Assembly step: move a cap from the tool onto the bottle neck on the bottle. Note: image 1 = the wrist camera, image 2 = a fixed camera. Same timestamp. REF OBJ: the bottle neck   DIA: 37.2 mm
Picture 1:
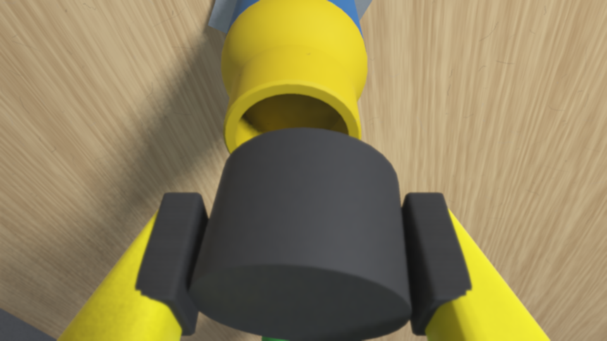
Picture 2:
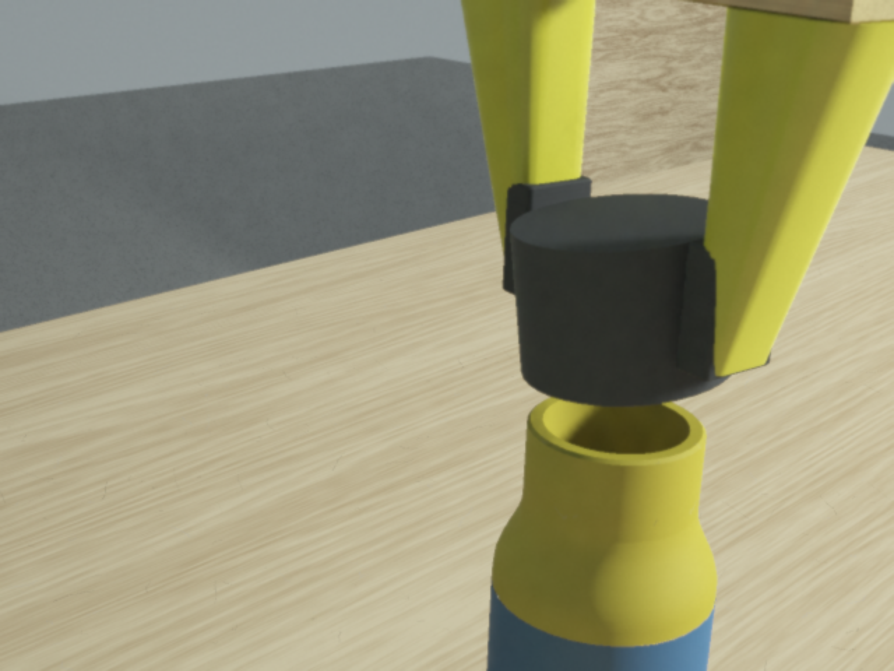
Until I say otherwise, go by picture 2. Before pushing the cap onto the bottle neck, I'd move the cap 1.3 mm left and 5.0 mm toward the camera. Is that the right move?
No. That move goes the wrong way. Tilt the cap's tail end 7° right, pivoting on its leading end. Move the cap 1.3 mm left and 5.0 mm away from the camera. Then guide it straight on.
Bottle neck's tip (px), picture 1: [292, 141]
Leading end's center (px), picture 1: [309, 189]
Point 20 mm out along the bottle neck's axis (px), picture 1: [290, 198]
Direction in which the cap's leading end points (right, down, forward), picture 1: [0.08, -0.77, 0.63]
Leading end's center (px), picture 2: [627, 365]
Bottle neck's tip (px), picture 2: [616, 422]
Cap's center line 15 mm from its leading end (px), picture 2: [624, 293]
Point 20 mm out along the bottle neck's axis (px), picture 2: [624, 332]
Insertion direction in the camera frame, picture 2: [-0.03, 0.94, 0.35]
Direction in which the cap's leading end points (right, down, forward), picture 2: [0.09, 0.94, 0.33]
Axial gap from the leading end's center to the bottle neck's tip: 14.9 mm
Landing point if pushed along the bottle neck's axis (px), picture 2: [621, 433]
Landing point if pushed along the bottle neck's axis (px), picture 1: [308, 148]

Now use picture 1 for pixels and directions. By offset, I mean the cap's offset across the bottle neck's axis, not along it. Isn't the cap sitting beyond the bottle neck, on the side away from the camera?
Yes

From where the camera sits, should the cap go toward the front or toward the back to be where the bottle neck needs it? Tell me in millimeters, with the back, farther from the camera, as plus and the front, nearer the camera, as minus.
-2.6 mm

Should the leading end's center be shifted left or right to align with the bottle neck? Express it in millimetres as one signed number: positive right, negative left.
-4.5

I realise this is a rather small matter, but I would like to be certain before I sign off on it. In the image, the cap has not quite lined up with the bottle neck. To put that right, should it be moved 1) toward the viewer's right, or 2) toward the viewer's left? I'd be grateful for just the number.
2
